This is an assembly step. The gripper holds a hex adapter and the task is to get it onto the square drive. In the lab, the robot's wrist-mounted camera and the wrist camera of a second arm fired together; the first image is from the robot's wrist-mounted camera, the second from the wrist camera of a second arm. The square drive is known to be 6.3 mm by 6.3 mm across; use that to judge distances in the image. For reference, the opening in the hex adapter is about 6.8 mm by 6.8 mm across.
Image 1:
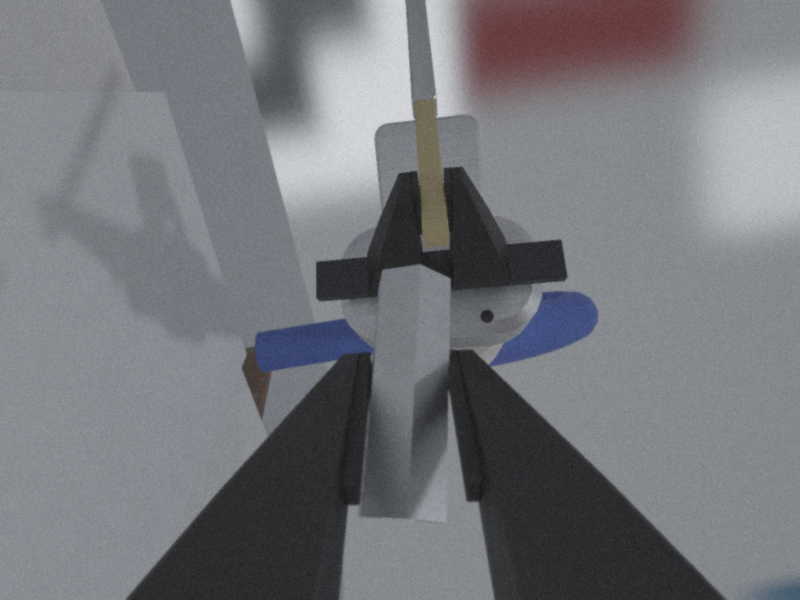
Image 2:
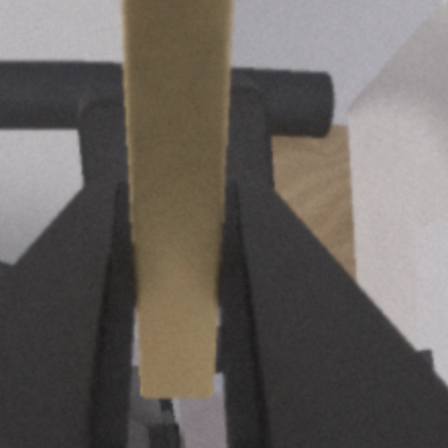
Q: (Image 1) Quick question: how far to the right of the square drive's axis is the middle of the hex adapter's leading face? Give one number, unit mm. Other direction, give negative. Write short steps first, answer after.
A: Leading end at (413, 282), square drive at (436, 238)
Gap along the axis ≈ 24.8 mm
Pushed straight on, it lands at (409, 191)
Its miss has a component of 23.5 px to the left
Scale that way ≈ 4.33 px/mm
Offset = 23.5 / 4.33 = 5.4 mm
Final answer: -5.4

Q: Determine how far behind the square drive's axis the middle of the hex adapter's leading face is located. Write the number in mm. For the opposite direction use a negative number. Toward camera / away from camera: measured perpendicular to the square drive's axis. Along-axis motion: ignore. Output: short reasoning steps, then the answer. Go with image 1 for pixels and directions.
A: Image 1: leading end at (413, 282), square drive at (436, 238)
Image 2: leading end at (219, 348), square drive at (177, 365)
Let g be the gap along the axis, d the offset away from image 1's camera, and s the offset to the right in image 1
s ≈ -5.4 mm
In image 1 it looks 7.8 mm out along the axis: 0.75 g + 0.67 d + 0.02 s = 7.8
In image 2 it looks -1.9 mm out along the axis: 0.49 g + 0.87 d + 0.02 s = -1.9
Solving: g = 24.9 mm, d = -16.1 mm
Final answer: -16.1

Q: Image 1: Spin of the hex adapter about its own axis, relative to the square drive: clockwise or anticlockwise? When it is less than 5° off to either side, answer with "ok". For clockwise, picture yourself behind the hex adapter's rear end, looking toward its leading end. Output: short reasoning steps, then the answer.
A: Across its leading end, its midline runs from (380, 278) to (446, 286)
Matched to the square drive, that would run from (380, 282) to (446, 282)
So it's rolled about 15° clockwise
Final answer: clockwise

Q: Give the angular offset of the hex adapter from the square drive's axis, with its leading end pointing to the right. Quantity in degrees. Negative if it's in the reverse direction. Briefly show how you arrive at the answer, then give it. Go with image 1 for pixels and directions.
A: Leading end at (413, 282)
30 mm back along its center line: (404, 446)
If it were straight, that would be at (421, 440)
The difference has a component of 18.6 px to the left
At about 6.38 px/mm, that's 18.6 / 6.38 = 2.9 mm
Its rear end leans asin(2.9 / 30) = 6° that way, so its leading end points to the right
Final answer: 6

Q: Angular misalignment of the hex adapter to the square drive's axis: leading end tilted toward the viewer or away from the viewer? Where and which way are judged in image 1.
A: toward

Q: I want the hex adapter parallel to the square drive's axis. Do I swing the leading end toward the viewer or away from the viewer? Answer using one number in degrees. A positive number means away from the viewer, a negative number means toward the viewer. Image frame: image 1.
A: 8
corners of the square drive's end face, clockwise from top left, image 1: (422, 230), (448, 228), (449, 245), (424, 247)
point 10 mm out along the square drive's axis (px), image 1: (438, 270)
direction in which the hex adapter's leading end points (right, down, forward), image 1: [0.06, -0.90, 0.44]
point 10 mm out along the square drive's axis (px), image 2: (177, 417)
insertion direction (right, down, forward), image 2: [0.00, -0.72, -0.70]
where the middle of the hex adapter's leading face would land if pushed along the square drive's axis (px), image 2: (226, 221)

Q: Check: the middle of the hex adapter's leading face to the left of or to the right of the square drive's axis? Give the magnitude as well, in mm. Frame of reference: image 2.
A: right, 4.3 mm

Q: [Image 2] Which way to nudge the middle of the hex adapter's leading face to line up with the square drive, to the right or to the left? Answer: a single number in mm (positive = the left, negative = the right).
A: 4.3

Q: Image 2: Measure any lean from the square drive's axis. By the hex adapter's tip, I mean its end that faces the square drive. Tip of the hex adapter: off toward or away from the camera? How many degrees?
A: Away, 8°
